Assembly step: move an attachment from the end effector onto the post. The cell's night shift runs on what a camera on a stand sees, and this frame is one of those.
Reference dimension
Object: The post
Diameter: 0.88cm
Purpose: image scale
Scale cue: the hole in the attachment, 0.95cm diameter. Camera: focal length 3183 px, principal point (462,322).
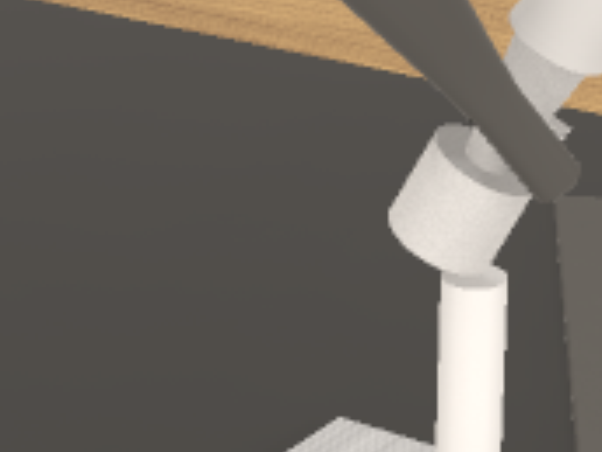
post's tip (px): (474,275)
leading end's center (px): (437,240)
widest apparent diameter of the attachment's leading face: 113 px
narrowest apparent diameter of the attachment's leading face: 50 px
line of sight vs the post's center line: 66°
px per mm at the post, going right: 7.6
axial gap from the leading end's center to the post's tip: 6.0 mm
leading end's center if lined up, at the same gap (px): (475,233)
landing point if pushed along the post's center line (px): (436,283)
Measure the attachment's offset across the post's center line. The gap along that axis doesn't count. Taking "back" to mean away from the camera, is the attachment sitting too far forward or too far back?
too far forward
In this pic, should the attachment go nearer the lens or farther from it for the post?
Farther
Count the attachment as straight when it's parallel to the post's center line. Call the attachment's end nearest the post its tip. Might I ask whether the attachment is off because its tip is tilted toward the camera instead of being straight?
No
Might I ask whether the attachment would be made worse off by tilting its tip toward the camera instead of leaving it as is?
No
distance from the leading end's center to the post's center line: 5.6 mm
